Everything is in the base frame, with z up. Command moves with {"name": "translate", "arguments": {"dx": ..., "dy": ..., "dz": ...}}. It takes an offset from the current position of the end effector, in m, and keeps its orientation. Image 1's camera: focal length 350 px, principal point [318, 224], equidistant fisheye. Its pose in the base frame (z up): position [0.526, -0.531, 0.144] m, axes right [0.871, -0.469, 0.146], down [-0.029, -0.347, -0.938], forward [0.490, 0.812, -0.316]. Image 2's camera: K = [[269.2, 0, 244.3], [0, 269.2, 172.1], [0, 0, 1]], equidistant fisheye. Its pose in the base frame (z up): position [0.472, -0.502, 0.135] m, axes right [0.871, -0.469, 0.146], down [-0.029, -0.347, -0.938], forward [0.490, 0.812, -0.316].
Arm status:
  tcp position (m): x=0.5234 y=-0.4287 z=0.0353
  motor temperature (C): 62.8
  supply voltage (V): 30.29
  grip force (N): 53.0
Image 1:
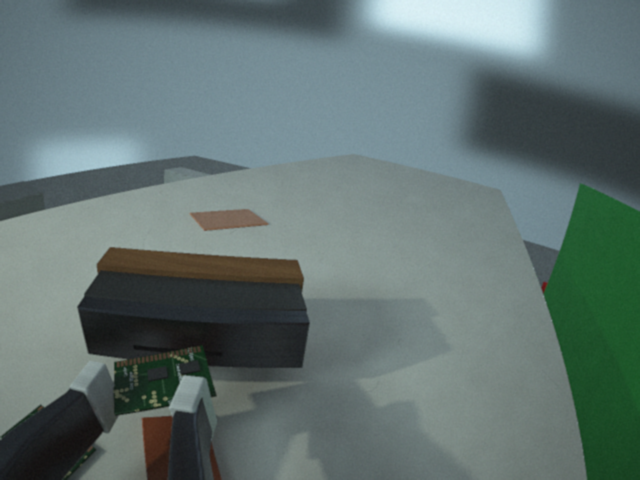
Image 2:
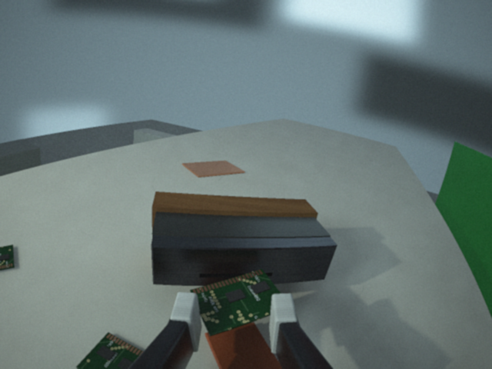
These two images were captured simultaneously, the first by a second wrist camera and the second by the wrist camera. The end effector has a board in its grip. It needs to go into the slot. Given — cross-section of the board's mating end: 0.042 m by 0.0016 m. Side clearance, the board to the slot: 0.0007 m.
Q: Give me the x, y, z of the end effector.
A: x=0.5234 y=-0.4287 z=0.0353
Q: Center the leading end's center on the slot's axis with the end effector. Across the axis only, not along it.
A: {"name": "translate", "arguments": {"dx": 0.0071, "dy": -0.0021, "dz": -0.0039}}
